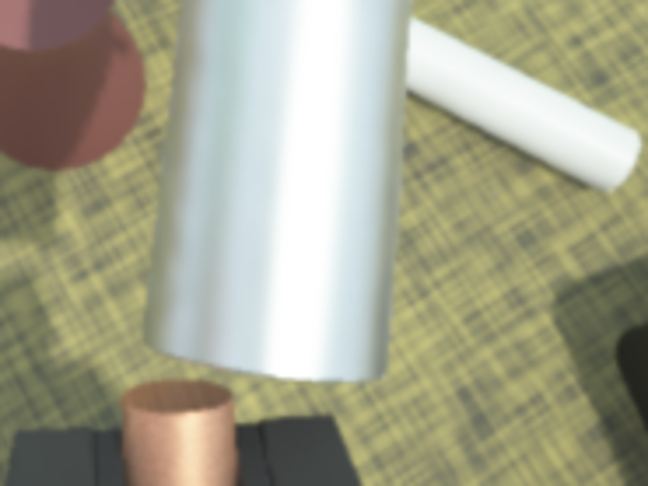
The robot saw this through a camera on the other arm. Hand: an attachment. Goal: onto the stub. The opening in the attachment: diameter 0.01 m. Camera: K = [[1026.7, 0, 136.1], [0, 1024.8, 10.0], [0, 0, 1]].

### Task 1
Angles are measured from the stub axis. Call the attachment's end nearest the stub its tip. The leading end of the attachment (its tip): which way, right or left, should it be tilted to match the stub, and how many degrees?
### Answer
Right, 8°
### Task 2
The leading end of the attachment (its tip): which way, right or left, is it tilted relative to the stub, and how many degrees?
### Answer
Left, 8°
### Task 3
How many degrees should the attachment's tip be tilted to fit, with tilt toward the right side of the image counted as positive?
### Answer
8°
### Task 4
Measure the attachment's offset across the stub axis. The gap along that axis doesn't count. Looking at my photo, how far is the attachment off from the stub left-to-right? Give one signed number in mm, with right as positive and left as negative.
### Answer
+7.4 mm
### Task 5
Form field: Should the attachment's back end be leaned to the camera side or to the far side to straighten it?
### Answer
The back end should be leaned 7° to the camera side.
